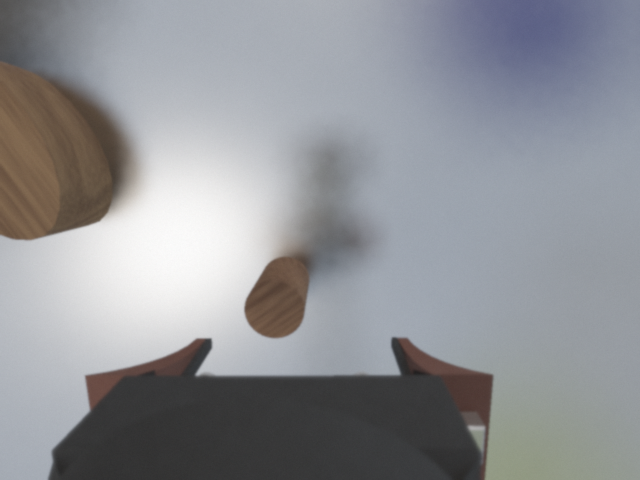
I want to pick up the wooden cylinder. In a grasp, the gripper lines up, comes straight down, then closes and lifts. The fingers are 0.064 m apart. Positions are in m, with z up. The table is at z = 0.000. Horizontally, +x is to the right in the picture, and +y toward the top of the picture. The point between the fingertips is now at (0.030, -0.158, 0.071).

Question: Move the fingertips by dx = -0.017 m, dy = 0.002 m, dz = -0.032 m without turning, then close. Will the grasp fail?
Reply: No

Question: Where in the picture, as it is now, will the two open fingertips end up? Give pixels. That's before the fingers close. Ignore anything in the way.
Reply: (195, 304) and (339, 303)
